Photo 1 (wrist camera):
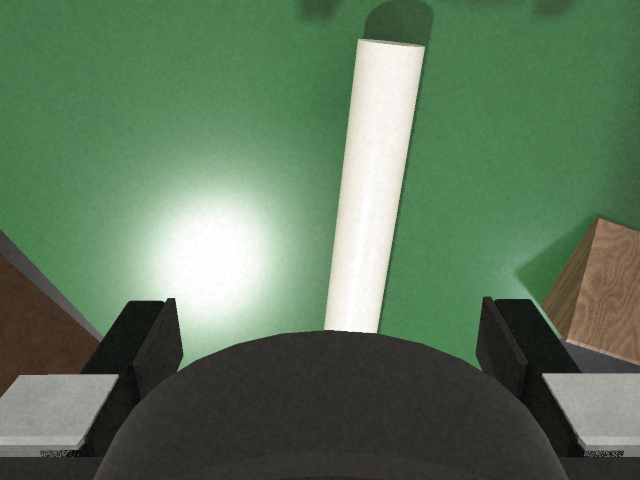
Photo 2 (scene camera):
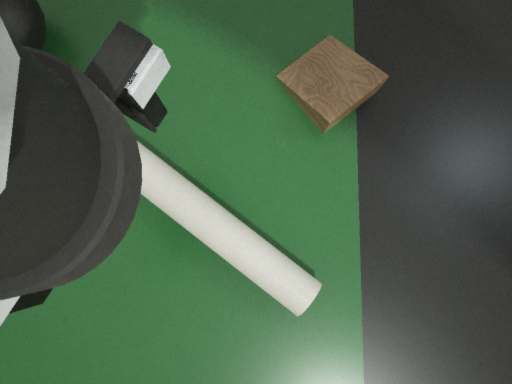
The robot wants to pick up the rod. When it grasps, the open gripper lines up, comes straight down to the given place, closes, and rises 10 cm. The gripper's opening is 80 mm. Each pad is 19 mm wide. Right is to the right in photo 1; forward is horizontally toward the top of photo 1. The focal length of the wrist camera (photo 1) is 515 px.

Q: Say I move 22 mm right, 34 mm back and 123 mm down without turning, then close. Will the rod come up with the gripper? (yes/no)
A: yes

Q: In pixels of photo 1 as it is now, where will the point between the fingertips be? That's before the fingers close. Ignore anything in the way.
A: (369, 247)

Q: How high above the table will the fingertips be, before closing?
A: 12 mm

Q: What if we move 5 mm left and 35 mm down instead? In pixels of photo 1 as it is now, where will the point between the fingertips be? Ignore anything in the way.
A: (314, 266)

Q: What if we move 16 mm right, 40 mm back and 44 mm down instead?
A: (368, 350)

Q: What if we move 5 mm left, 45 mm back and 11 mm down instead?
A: (311, 424)

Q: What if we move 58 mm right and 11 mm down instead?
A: (531, 306)

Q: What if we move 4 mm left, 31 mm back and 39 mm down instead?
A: (316, 337)

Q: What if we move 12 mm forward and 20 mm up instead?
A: (329, 330)

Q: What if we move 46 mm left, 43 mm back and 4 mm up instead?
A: (172, 455)

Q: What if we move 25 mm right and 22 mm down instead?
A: (409, 286)
